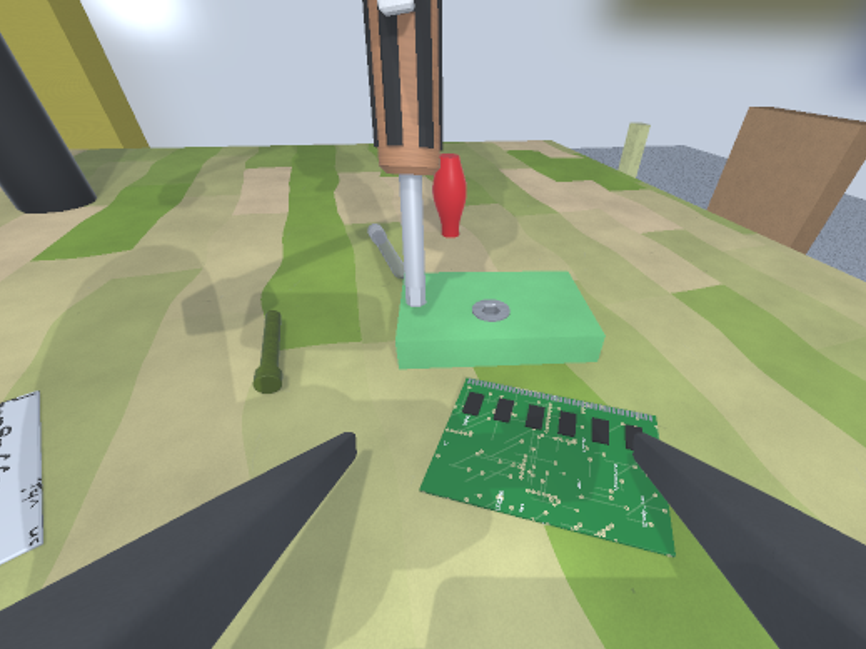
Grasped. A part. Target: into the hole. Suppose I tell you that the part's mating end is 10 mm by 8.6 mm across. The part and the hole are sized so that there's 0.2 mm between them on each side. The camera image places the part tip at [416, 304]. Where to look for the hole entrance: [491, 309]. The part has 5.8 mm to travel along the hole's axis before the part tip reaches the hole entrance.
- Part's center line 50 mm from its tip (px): [411, 198]
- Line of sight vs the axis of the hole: 57°
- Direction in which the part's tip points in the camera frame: [-0.04, 0.90, 0.43]
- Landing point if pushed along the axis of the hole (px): [416, 314]
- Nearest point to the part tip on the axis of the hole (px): [491, 299]
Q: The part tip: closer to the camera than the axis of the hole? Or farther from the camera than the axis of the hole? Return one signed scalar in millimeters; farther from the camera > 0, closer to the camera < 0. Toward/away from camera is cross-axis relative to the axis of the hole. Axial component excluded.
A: -5
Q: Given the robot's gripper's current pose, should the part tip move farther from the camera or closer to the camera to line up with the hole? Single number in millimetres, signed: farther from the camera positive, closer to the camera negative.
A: 5
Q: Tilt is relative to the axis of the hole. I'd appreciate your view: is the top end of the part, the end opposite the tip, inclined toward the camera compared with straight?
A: No
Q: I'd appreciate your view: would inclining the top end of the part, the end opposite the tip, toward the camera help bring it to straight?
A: Yes
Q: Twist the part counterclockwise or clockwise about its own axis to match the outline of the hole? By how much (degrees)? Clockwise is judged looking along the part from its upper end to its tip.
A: Can't tell exactly from this view: somewhere between 16° clockwise and 22° counterclockwise. I'd look again from closer, or from another side.
